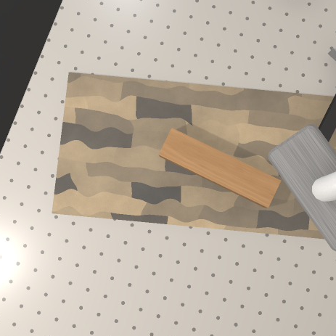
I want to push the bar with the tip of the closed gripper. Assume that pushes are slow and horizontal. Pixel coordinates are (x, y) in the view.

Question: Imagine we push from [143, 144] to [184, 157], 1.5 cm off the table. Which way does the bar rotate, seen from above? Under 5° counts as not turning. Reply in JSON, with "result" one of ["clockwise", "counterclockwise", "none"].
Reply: {"result": "none"}

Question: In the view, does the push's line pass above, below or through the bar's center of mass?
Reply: Through it

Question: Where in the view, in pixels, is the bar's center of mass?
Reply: [218, 168]

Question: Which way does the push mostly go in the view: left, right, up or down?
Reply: right
